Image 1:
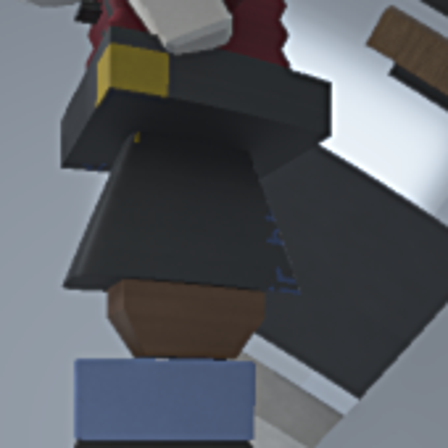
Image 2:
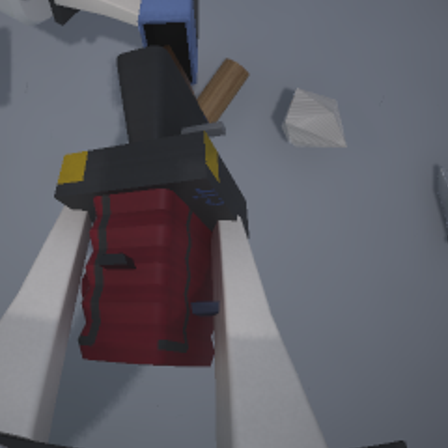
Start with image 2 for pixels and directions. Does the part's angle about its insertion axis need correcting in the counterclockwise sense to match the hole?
No.

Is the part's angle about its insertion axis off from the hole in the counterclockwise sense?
Yes.

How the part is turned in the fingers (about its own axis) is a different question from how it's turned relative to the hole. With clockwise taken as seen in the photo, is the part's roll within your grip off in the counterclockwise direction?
Yes

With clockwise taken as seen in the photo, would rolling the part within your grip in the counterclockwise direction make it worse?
Yes

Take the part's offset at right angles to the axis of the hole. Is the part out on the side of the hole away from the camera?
Yes

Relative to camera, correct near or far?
Near
